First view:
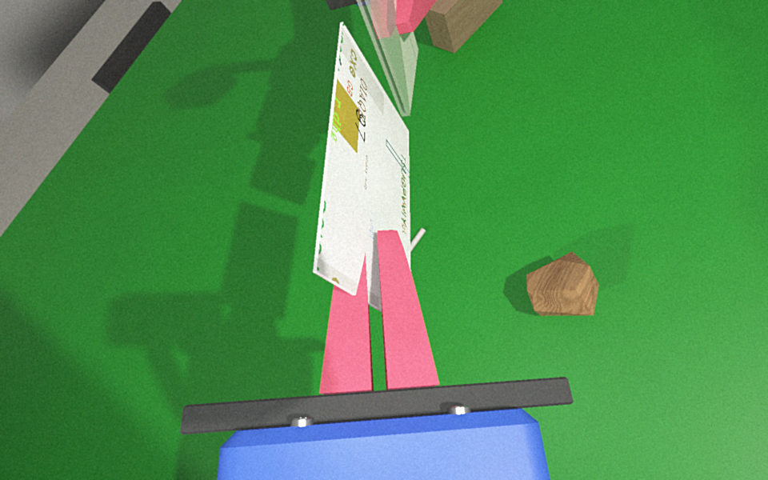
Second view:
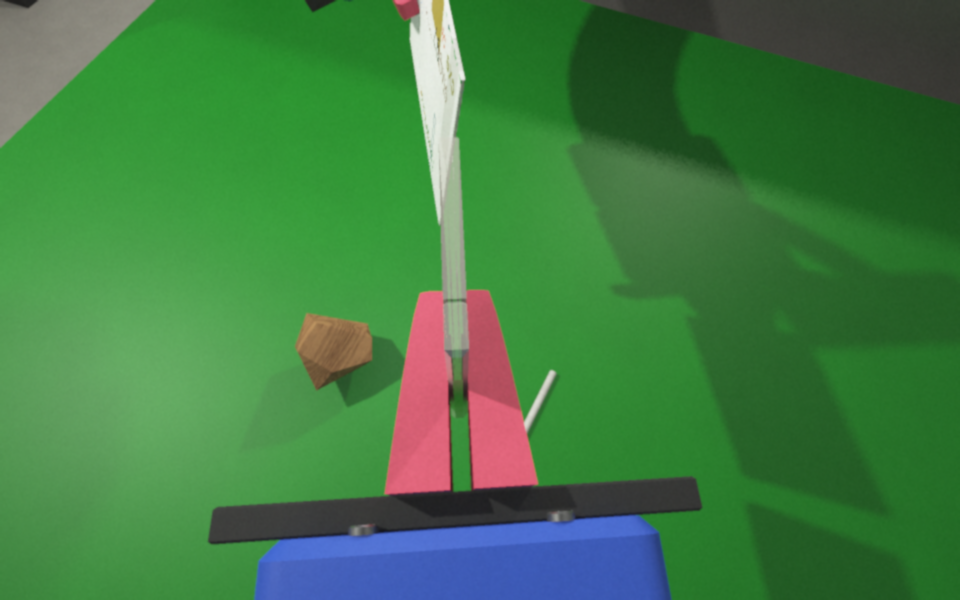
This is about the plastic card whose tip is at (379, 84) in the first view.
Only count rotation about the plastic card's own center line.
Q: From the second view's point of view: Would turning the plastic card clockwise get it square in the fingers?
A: No

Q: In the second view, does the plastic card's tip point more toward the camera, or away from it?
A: Toward
